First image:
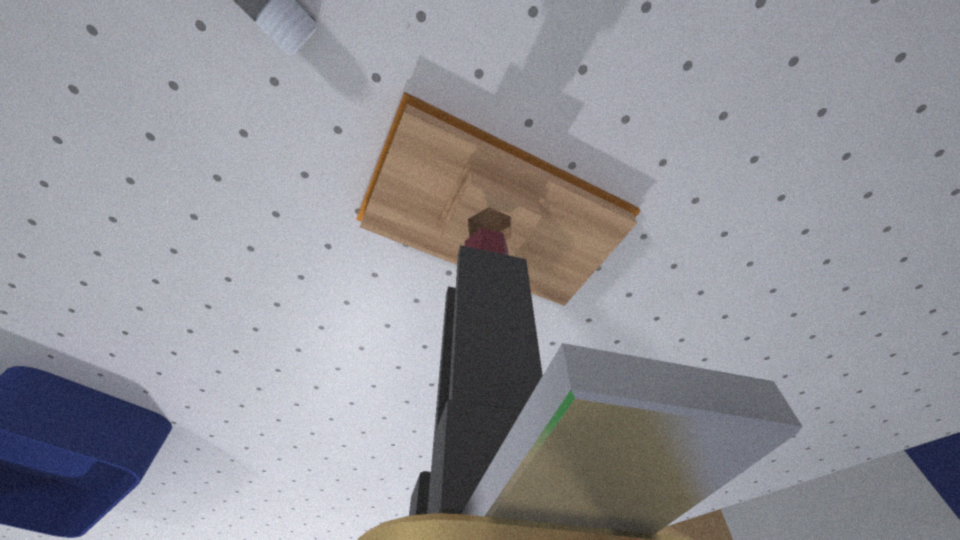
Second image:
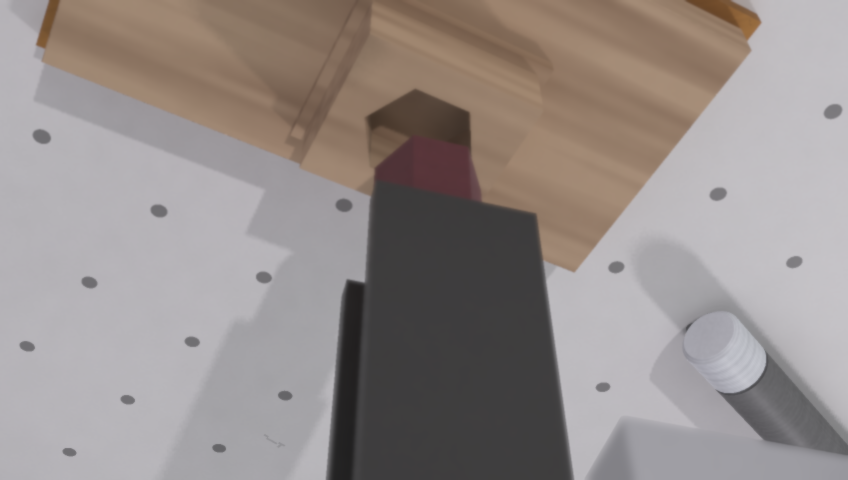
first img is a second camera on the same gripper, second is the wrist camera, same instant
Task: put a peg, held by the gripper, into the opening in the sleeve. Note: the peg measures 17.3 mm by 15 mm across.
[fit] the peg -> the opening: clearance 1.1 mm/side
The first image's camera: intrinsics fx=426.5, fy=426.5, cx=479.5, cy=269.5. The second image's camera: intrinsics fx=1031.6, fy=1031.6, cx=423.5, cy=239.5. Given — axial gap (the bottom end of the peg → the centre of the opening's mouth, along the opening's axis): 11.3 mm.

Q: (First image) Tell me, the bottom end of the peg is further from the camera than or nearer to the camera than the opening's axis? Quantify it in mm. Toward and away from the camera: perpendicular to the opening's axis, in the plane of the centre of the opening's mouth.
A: 0 mm
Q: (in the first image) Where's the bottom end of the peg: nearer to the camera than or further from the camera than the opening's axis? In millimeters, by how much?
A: 0 mm
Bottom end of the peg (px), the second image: (428, 179)
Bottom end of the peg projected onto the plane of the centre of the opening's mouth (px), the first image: (486, 229)
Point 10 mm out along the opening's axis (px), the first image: (490, 243)
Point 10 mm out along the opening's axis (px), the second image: (418, 175)
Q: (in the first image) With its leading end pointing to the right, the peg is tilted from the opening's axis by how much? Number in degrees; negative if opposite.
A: 0
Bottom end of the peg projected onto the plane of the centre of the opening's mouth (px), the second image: (427, 138)
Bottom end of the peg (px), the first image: (486, 245)
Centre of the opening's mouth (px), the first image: (489, 228)
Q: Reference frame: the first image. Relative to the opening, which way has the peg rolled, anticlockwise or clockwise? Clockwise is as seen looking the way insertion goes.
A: Anticlockwise
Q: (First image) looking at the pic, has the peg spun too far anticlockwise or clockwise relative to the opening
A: anticlockwise
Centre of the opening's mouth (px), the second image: (418, 140)
